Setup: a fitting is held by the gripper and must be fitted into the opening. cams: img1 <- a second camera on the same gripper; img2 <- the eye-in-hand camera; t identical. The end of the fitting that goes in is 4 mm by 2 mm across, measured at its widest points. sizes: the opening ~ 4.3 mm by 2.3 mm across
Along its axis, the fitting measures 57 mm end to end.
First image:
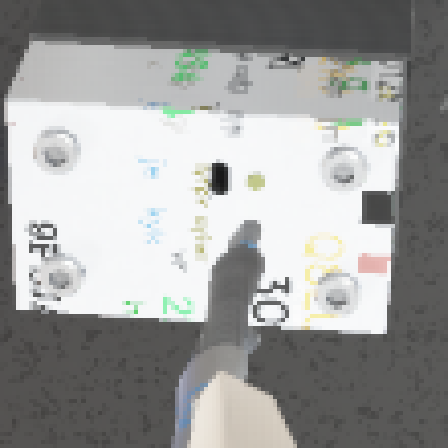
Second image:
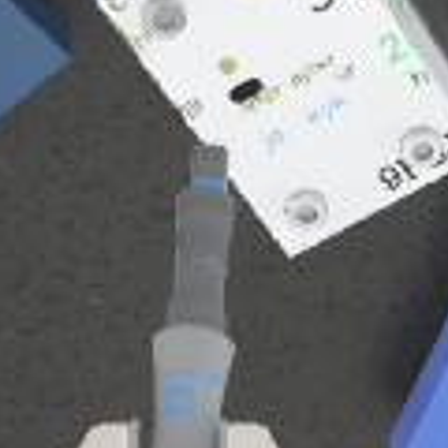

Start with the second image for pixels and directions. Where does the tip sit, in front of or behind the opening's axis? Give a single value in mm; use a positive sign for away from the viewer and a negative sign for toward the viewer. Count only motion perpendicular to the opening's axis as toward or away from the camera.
-3
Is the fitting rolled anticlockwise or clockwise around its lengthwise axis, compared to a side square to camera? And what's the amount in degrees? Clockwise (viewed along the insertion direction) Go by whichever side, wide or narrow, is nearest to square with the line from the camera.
Can't tell exactly from this view: probably between 21 degrees clockwise and 8 degrees anticlockwise. A closer look or another angle would help.
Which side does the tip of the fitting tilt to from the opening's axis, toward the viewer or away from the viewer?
toward
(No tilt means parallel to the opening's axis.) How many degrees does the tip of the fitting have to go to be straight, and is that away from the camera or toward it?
3°, away from the camera
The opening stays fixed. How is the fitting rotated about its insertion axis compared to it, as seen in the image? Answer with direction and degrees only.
clockwise 38 degrees
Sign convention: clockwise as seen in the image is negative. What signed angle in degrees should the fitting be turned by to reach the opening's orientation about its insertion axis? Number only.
38
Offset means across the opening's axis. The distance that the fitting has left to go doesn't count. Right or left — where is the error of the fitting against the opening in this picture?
Left
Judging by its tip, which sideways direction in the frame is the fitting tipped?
Right
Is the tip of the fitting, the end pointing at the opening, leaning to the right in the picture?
Yes
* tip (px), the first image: (245, 234)
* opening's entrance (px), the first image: (219, 178)
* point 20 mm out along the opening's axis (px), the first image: (197, 274)
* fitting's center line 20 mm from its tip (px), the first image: (226, 320)
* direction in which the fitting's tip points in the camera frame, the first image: [0.09, -0.44, 0.89]
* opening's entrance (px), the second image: (246, 90)
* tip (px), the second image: (210, 151)
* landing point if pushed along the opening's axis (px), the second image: (203, 74)
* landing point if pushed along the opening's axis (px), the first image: (260, 157)
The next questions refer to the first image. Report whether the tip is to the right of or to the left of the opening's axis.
right
